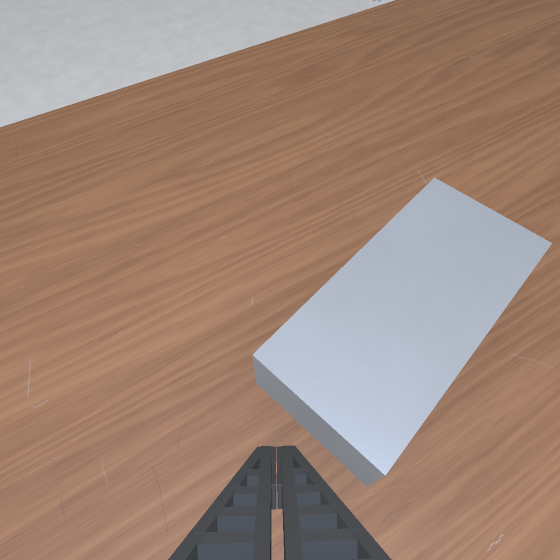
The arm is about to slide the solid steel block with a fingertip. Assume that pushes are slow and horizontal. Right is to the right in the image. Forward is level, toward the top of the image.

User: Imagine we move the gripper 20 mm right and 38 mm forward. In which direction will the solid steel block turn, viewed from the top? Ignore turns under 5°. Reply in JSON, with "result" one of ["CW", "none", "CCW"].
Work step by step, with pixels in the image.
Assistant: The push goes from (276, 456) to (335, 336).
In the image, it goes mostly up.
The center of mass is at (404, 312). Projected to the push's height, it's at (411, 301).
The push's line passes left of the center of mass.
Pushing up, left of the center of mass, turns it clockwise.
Answer: {"result": "CW"}
